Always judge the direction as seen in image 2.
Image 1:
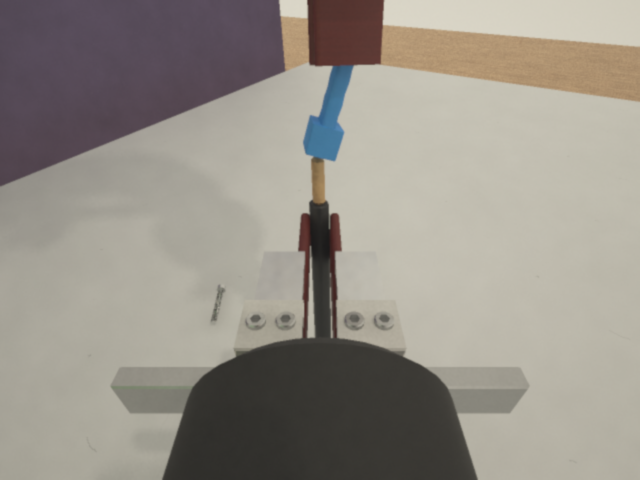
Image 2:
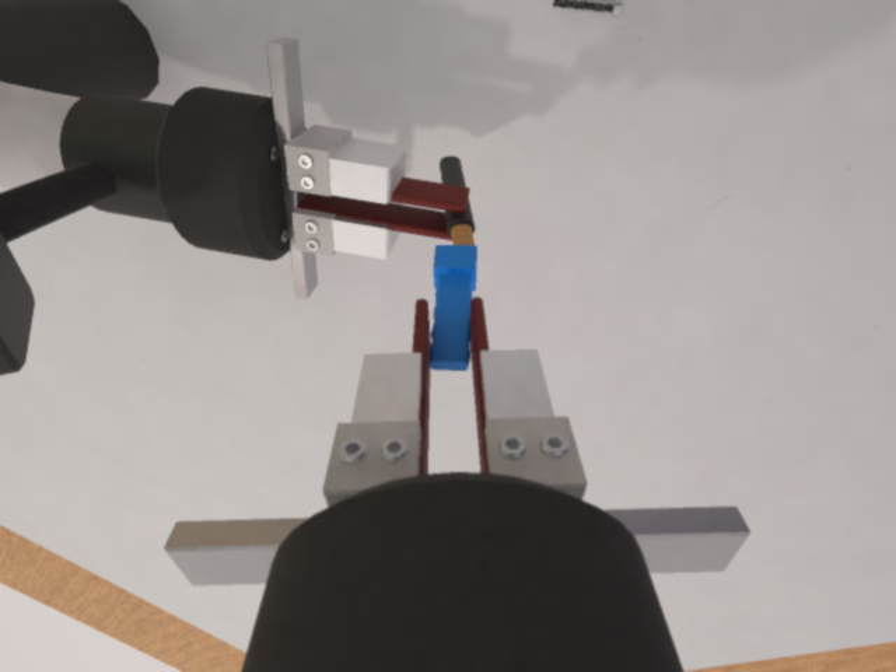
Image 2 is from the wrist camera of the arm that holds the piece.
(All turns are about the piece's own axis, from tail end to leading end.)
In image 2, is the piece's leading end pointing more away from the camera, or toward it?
Away
